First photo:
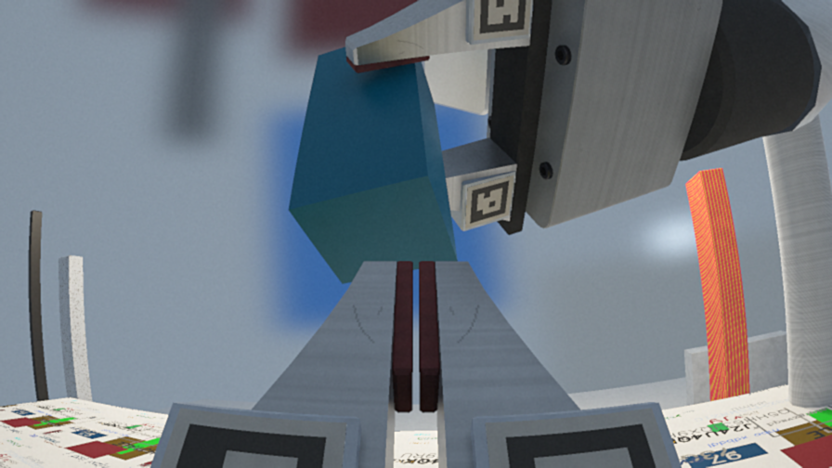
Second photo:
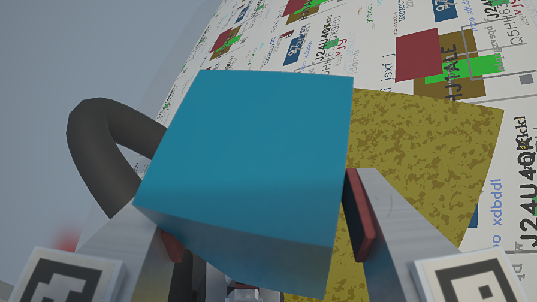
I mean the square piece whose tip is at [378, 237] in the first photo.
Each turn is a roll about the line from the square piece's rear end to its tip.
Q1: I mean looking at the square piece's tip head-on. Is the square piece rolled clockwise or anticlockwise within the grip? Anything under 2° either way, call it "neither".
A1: Anticlockwise

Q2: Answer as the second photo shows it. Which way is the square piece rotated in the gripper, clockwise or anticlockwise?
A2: Clockwise

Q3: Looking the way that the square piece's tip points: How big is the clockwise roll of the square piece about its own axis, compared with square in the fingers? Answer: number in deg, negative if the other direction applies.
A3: +14
